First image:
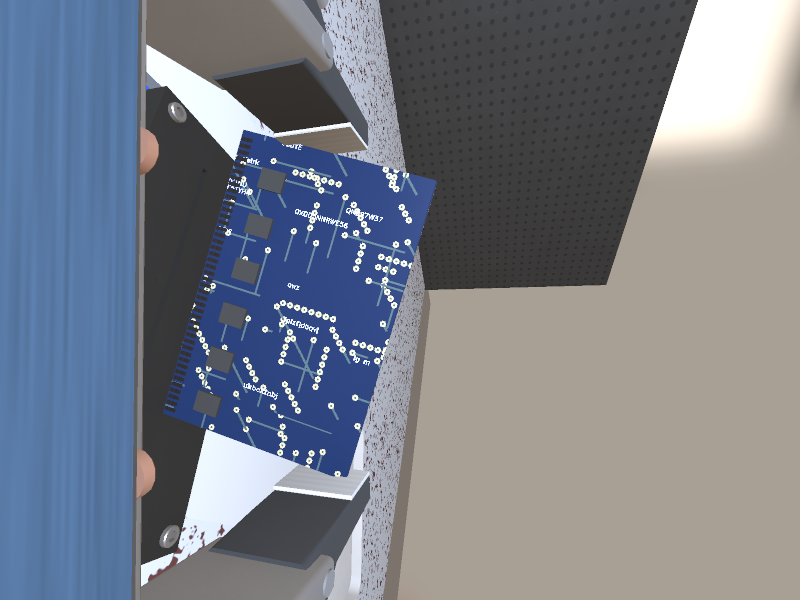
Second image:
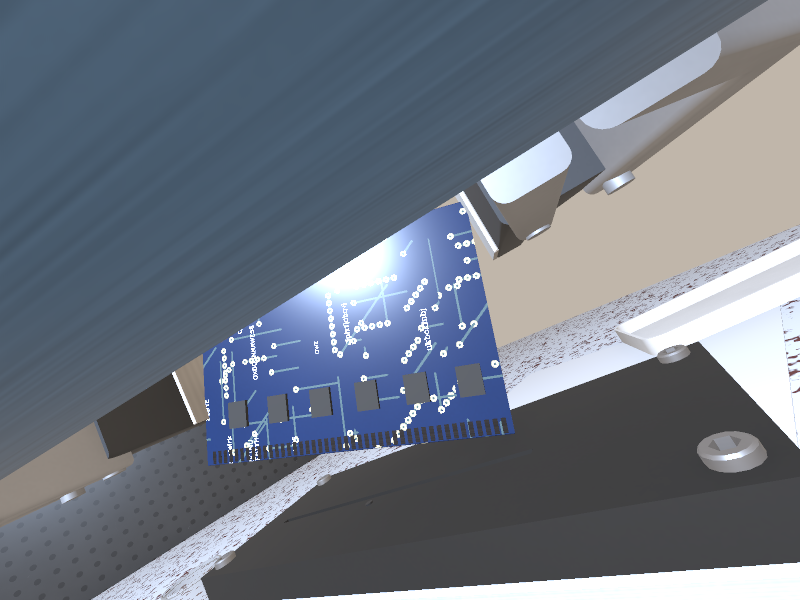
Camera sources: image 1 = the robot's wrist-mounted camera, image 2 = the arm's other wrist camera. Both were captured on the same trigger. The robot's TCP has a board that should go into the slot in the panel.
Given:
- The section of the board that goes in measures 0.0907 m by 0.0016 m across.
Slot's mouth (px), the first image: [168, 283]
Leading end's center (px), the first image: [203, 273]
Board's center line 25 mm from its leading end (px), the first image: [277, 296]
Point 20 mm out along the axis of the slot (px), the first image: [222, 281]
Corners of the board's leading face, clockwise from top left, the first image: [241, 136], [243, 139], [168, 404], [164, 406]
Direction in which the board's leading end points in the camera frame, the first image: [-0.95, -0.29, 0.11]
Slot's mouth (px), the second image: [377, 494]
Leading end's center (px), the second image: [344, 451]
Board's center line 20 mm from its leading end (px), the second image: [335, 377]
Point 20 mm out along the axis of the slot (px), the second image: [344, 425]
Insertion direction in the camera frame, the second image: [0.47, 0.87, -0.16]
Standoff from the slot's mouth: 14.2 mm
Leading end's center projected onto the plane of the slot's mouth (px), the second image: [367, 500]
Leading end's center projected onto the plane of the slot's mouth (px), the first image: [166, 274]

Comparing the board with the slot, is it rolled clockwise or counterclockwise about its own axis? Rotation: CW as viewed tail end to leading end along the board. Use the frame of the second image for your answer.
Counterclockwise

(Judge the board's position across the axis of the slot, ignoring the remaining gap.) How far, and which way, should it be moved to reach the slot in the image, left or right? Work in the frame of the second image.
2.9 mm right

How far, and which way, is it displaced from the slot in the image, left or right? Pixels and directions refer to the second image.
2.9 mm left

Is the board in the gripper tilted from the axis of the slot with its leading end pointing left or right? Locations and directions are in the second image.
Left

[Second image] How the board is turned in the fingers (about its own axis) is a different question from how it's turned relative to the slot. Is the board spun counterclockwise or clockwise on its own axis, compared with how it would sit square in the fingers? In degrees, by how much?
Counterclockwise, 1 degree
